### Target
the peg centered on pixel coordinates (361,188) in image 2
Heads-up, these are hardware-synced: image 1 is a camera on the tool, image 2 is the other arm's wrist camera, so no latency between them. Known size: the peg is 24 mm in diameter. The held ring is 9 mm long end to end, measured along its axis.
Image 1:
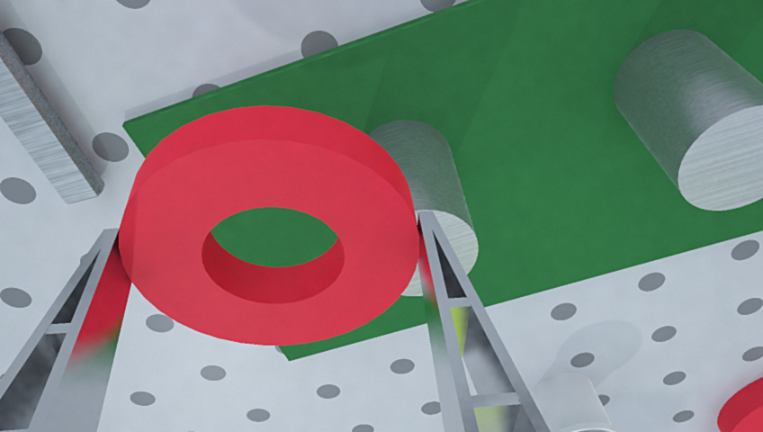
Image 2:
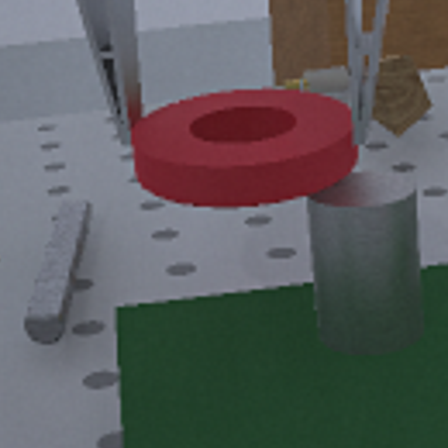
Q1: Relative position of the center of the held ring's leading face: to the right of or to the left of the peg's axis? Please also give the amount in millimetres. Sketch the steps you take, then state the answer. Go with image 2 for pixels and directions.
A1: Leading end at [246, 162], peg at [361, 188]
Gap along the axis ≈ 2.3 mm
Pushed straight on, it lands at [247, 172]
Its miss has a component of 112.1 px left
Scale that way ≈ 4.47 px/mm
Offset = 112.1 / 4.47 = 25.1 mm
Final answer: 25.1 mm left

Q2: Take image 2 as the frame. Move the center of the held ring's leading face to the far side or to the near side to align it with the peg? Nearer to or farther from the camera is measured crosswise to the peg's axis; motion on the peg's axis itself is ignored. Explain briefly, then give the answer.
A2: Image 2: leading end at [246, 162], peg at [361, 188]
Image 1: leading end at [276, 222], peg at [420, 255]
Let g be the gap along the axis, d the offset away from image 2's camera, and s the offset to the right in image 2
s ≈ -25.1 mm
In image 2 it looks 7.3 mm out along the axis: 0.95 g + 0.32 d + 0.02 s = 7.3
In image 1 it looks -10.7 mm out along the axis: 0.69 g - 0.73 d - 0.01 s = -10.7
Solving: g = 2.4 mm, d = 17.3 mm
Final answer: near side

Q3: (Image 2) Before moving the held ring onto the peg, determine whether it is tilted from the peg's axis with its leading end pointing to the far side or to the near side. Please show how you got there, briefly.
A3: If it were straight, the held ring would be seen about 73° from end-on
It's seen about 69° from end-on
Its back end leans 73 - 69 = 4° to the near side, so its leading end points to the far side
Final answer: far side
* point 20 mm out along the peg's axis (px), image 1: [433, 331]
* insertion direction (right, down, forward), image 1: [-0.07, -0.63, 0.77]
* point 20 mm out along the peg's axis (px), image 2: [355, 98]
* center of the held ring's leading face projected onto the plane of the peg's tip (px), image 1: [277, 214]

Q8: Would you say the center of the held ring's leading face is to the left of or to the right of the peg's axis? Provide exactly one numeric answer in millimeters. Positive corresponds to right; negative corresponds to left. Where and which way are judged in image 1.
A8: -27.7

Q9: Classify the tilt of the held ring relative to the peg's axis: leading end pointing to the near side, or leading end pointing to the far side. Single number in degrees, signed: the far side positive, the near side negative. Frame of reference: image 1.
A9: -4

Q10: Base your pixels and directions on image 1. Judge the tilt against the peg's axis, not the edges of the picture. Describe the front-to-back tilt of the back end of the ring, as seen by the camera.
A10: Leaning away from the camera

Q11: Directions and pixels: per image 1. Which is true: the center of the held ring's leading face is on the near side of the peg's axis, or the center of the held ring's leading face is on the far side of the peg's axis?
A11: near side

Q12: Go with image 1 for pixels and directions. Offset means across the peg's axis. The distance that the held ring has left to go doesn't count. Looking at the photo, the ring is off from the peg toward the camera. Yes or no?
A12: Yes
